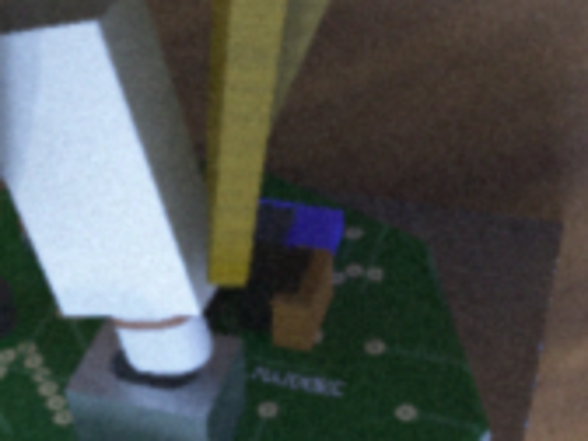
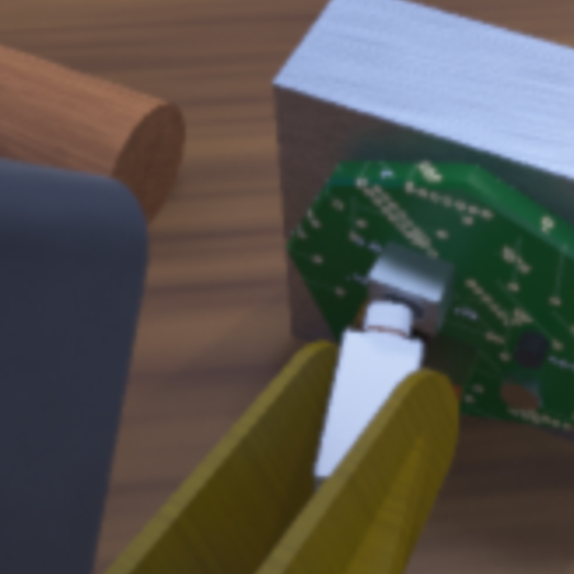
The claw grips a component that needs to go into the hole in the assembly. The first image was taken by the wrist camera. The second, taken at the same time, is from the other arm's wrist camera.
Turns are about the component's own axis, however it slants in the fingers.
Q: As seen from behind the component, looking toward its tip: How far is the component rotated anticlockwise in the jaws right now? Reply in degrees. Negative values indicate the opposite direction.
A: -23.3
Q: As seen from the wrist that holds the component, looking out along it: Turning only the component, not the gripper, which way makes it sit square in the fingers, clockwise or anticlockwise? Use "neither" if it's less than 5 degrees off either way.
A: Anticlockwise
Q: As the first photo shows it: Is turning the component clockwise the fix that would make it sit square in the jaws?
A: No
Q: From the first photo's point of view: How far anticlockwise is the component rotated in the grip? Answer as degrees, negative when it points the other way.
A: -23.3
